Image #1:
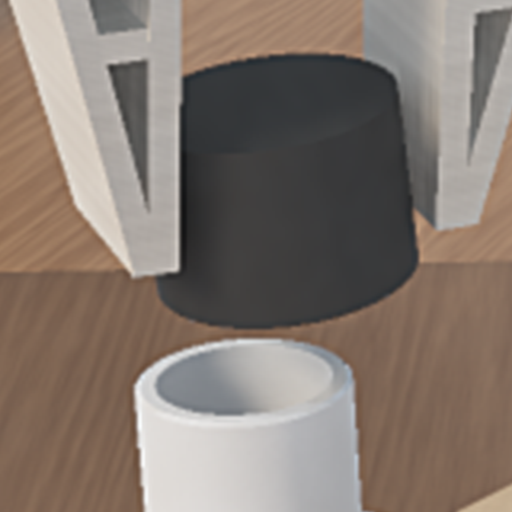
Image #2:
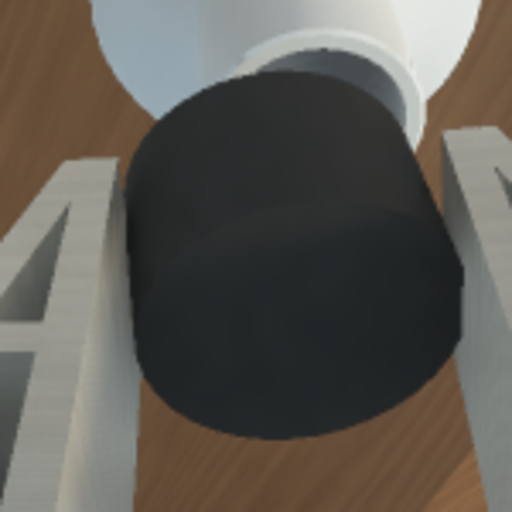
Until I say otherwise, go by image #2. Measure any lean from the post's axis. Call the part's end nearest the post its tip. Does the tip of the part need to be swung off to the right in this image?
Yes.
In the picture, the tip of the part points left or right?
left
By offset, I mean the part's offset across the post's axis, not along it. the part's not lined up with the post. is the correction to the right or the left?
to the right
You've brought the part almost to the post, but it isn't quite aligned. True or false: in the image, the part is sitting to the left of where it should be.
True
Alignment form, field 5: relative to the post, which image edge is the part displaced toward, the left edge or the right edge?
Left edge
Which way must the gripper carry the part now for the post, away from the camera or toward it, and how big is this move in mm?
Away from the camera, 1.1 mm.
